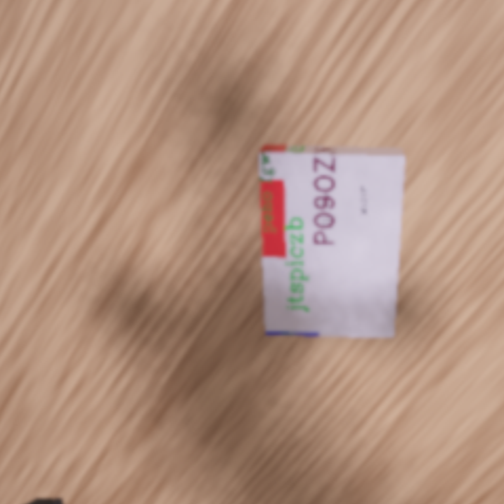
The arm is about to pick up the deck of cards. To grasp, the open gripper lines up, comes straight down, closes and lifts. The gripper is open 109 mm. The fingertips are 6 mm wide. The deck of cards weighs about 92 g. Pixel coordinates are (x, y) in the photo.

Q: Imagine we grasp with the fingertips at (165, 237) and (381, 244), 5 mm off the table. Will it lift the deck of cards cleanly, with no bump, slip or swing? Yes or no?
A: No
